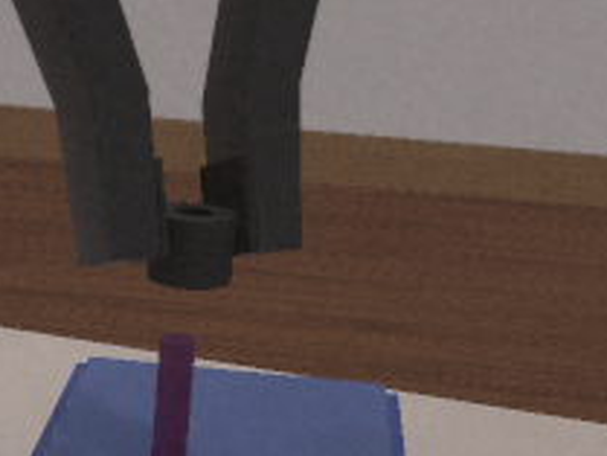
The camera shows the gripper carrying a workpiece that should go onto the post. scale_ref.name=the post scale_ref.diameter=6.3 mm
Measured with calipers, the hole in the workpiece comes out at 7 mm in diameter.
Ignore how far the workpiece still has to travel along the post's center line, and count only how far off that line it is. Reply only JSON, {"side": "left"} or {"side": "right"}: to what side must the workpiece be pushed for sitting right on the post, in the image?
{"side": "left"}

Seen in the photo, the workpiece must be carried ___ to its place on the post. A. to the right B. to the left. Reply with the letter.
B

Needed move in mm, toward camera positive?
4.5 mm

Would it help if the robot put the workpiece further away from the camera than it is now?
No

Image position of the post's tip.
(177, 338)

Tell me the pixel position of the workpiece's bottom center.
(188, 279)

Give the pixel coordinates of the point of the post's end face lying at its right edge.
(195, 340)

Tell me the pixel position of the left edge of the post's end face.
(159, 337)

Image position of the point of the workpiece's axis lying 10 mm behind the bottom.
(192, 224)

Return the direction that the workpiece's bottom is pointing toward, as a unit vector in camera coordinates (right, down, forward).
[-0.07, 0.95, 0.30]

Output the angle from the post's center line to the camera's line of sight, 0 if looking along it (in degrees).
74°

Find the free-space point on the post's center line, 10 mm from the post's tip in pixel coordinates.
(182, 283)

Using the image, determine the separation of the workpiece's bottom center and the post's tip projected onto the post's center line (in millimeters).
9.7 mm

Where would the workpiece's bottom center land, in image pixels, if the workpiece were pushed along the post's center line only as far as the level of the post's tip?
(184, 332)

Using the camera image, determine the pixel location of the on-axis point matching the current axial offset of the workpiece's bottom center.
(182, 285)
